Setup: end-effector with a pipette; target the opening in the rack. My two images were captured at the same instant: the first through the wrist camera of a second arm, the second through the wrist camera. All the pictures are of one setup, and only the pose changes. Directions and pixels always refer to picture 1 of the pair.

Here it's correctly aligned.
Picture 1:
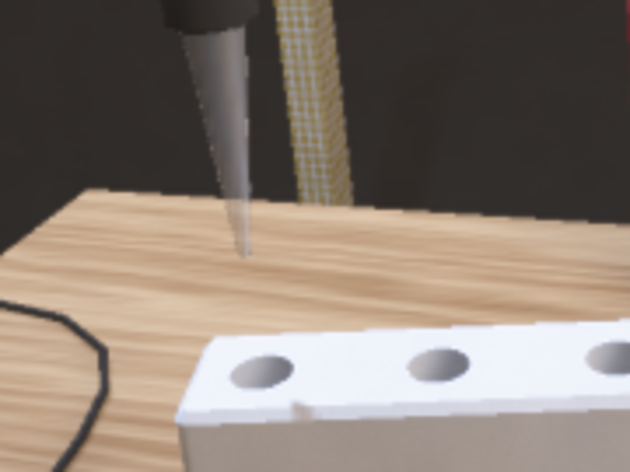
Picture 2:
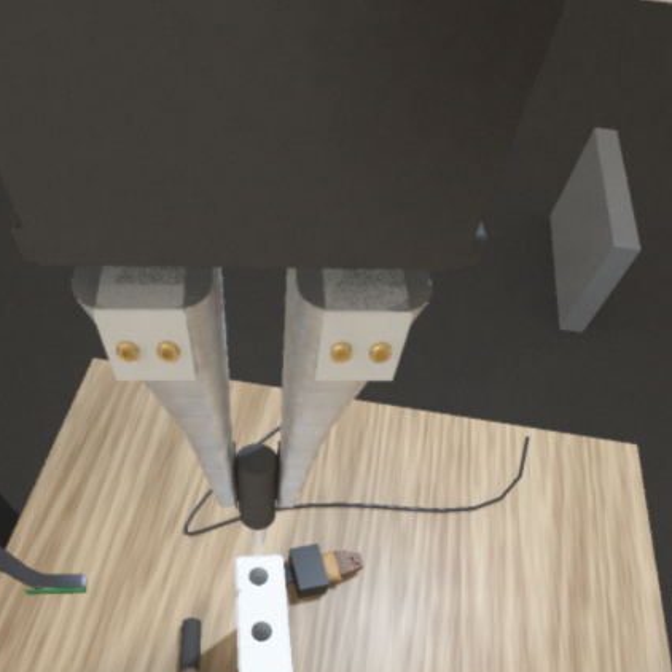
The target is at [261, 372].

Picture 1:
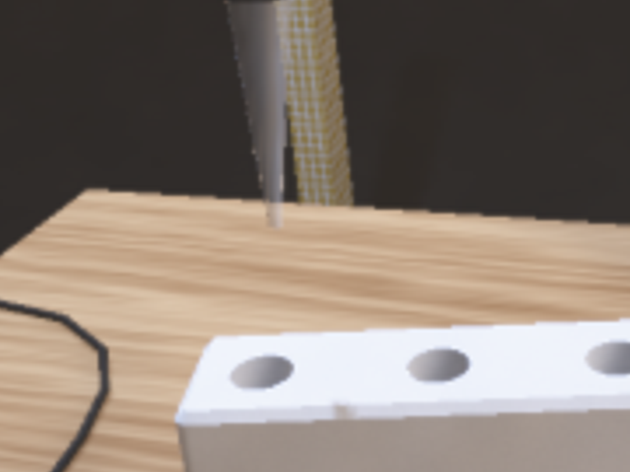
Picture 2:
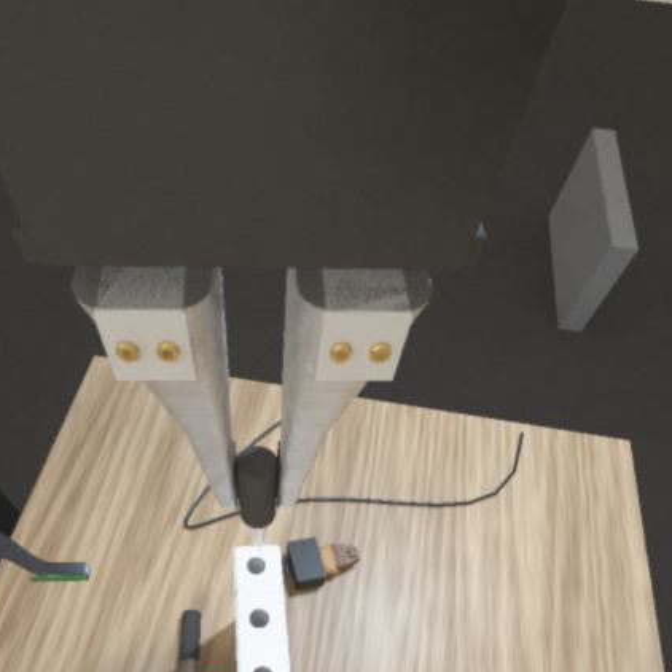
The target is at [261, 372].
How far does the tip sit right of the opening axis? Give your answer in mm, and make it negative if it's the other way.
+6
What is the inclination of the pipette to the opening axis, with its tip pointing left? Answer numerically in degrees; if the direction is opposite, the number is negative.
+3
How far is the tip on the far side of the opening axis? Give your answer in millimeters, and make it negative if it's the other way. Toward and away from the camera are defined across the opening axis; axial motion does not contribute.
0
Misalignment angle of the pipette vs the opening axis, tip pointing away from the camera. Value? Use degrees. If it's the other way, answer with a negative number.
+1
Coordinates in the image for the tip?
[275, 225]
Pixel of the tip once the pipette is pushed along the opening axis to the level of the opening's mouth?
[293, 366]

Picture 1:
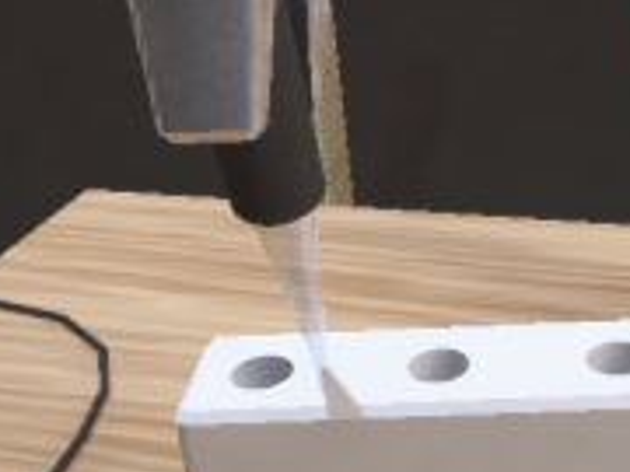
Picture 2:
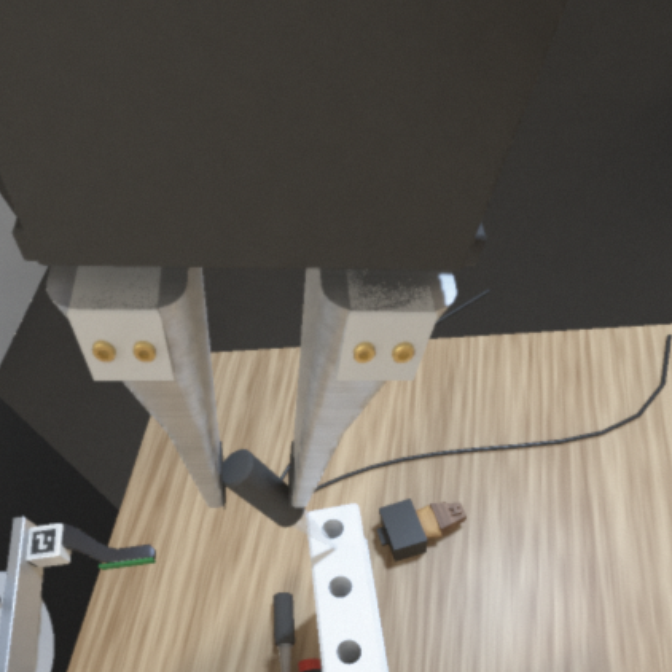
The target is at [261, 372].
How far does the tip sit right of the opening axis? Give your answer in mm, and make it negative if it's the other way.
+10
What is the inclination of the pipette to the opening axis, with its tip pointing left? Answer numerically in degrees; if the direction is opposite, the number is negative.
-5
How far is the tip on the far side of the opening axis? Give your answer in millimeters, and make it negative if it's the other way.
-2
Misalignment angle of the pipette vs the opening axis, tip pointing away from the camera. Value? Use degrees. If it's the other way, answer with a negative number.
+19
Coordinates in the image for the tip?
[322, 367]
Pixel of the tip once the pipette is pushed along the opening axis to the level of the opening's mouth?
[322, 369]

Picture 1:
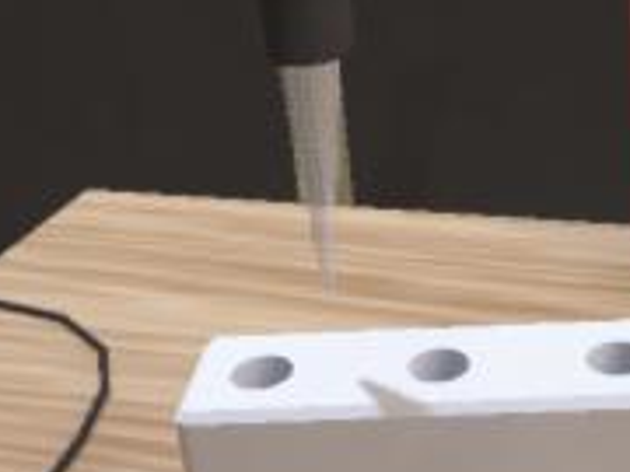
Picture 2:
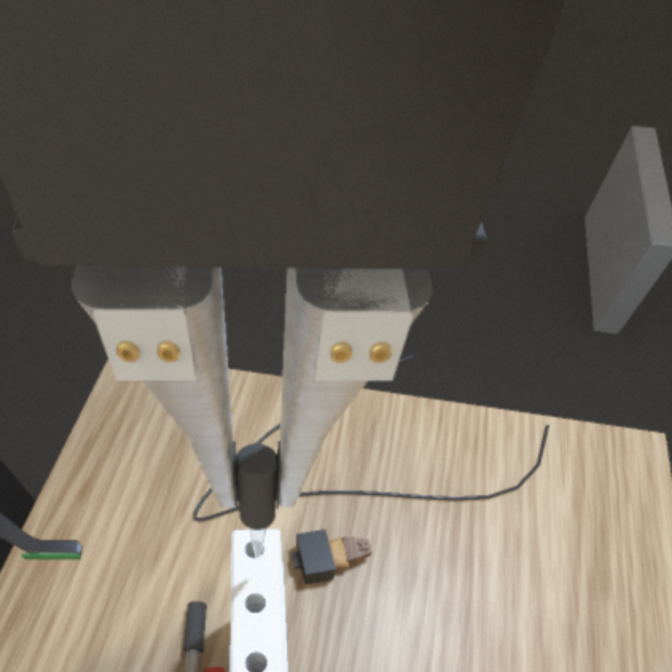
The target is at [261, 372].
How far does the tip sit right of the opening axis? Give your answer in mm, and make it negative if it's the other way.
+13
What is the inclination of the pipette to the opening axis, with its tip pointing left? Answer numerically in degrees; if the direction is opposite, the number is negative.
+2
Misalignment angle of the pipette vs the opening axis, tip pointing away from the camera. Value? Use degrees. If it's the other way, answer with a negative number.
-2
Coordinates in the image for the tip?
[328, 285]
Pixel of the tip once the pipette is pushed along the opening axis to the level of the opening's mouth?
[337, 361]

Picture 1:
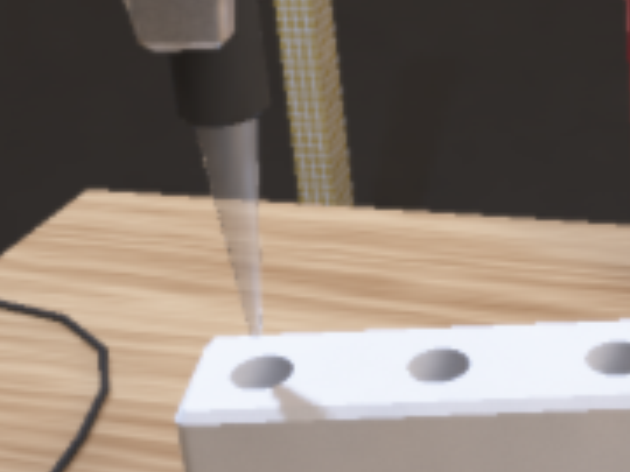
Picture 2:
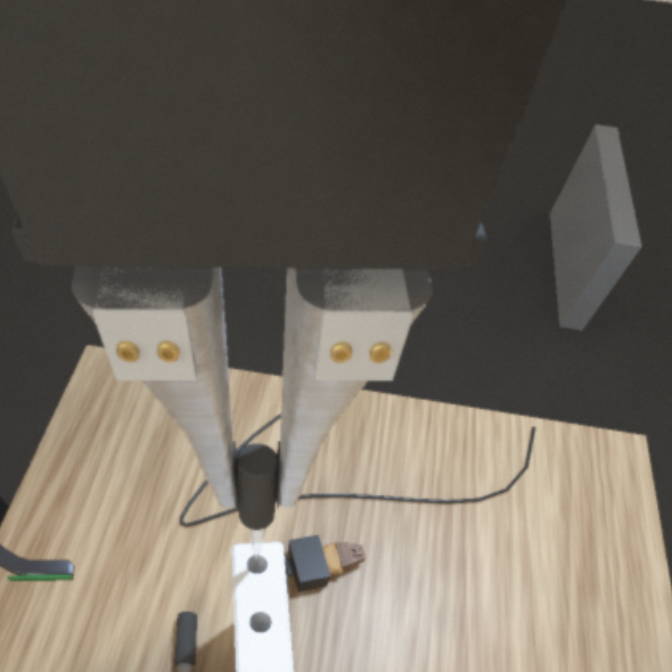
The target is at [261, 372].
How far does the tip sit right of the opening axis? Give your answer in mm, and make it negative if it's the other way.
0
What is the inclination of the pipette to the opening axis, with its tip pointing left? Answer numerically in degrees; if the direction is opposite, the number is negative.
0
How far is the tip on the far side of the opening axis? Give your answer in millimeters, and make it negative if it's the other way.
0
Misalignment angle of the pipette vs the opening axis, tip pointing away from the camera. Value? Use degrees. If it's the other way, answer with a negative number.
0
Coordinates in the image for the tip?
[256, 336]
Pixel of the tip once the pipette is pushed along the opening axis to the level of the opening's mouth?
[261, 373]
